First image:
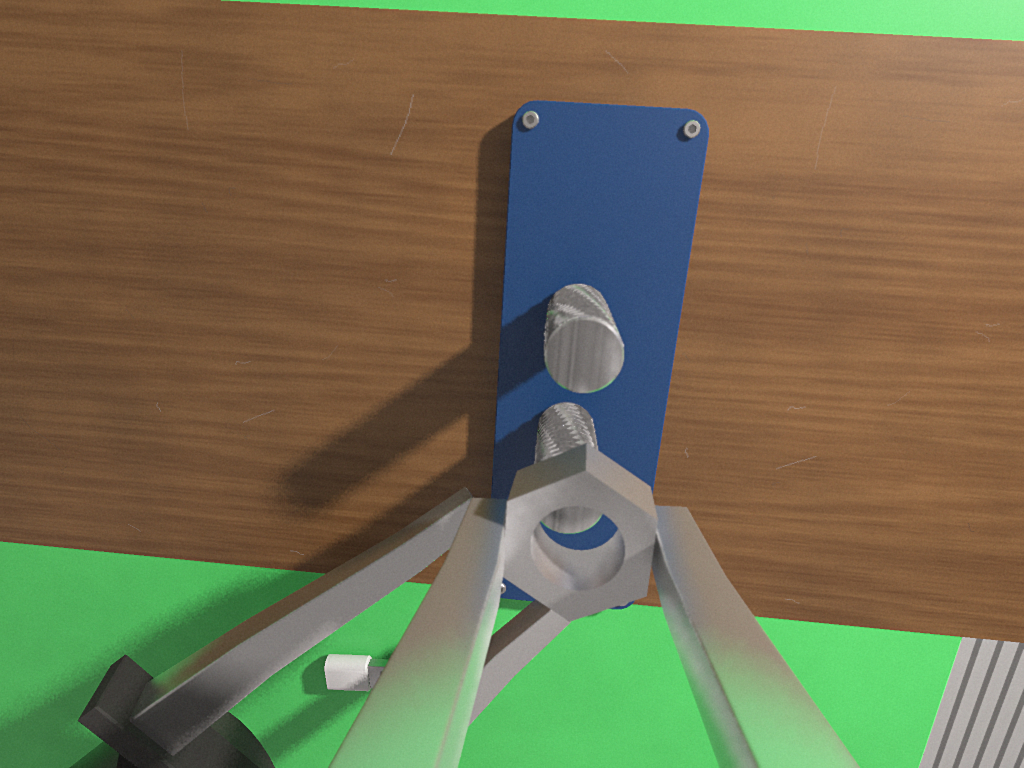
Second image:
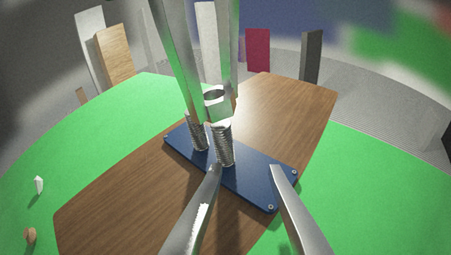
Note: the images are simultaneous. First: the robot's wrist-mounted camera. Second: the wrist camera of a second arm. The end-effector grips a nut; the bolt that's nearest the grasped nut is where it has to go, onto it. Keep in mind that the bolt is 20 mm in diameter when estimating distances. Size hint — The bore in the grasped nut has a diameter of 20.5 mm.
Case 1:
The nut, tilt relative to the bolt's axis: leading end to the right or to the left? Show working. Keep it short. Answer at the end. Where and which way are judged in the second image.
Leading end at (217,111)
10 mm back along its center line: (215,101)
If it were straight, that would be at (216,101)
The difference has a component of 1.1 px to the left
At about 1.17 px/mm, that's 1.1 / 1.17 = 0.9 mm
Its back end leans asin(0.9 / 10) = 5° that way, so its leading end points to the right
Answer: Right
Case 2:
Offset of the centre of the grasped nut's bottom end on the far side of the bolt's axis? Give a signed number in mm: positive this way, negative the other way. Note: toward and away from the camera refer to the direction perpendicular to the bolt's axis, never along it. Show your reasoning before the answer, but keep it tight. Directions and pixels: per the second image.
The second image: leading end at (217,111), bolt at (220,123)
The first image: leading end at (579,512), bolt at (568,503)
Let g be the gap along the axis, d the offset away from the second image's camera, and s the offset to the right in the second image
s ≈ -1.0 mm
In the second image it looks 10.9 mm out along the axis: 0.81 g + 0.59 d = 10.9
In the first image it looks 2.3 mm out along the axis: 0.5 g - 0.56 d + 0.66 s = 2.3
Solving: g = 10.5 mm, d = 4.1 mm
Answer: 4.1
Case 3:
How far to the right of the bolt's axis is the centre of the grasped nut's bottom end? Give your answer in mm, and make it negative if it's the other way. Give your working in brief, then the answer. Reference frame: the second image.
Leading end at (217,111), bolt at (220,123)
Gap along the axis ≈ 10.5 mm
Pushed straight on, it lands at (219,120)
Its miss has a component of 1.1 px to the left
Scale that way ≈ 1.1 px/mm
Offset = 1.1 / 1.1 = 1.0 mm
Answer: -1.0
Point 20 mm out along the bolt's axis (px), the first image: (570,547)
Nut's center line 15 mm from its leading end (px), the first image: (577,544)
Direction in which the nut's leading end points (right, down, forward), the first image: [0.14, -0.25, 0.96]
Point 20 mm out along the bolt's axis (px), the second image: (217,103)
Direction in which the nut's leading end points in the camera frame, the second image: [0.19, 0.76, 0.63]
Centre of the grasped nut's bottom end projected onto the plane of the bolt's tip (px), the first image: (577,491)
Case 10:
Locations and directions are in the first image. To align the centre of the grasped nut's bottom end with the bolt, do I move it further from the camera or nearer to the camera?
Further
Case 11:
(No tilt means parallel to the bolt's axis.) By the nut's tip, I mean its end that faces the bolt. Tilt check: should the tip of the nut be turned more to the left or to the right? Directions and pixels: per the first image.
left
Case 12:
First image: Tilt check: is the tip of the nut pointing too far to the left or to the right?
right
